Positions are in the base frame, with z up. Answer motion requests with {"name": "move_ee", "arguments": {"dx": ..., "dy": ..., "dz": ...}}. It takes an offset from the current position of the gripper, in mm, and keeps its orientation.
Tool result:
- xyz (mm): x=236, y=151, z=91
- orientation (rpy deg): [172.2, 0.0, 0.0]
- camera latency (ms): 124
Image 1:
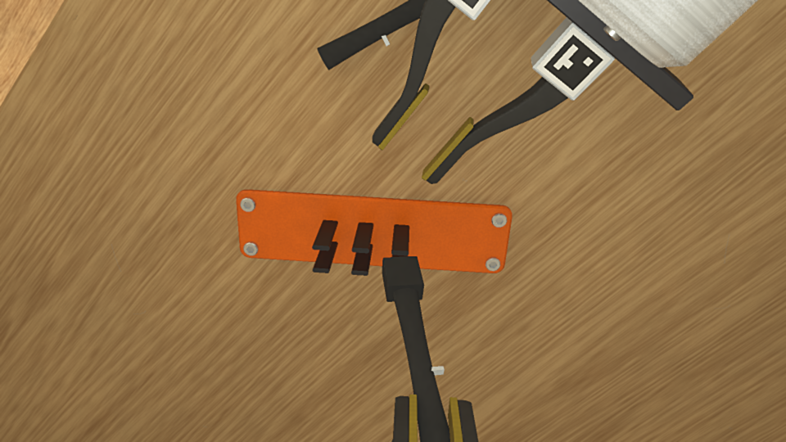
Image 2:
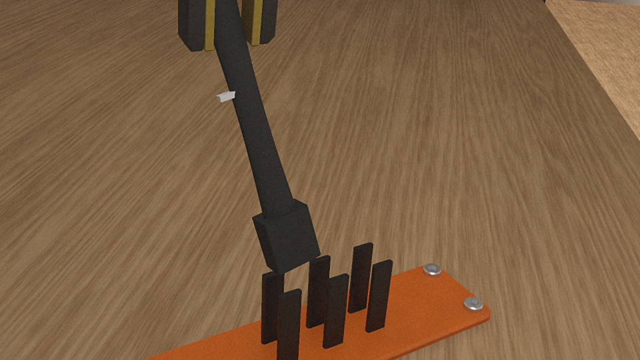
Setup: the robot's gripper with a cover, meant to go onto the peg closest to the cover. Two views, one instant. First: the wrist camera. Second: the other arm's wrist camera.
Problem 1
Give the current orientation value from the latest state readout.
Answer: [172.2, 0.0, 0.0]
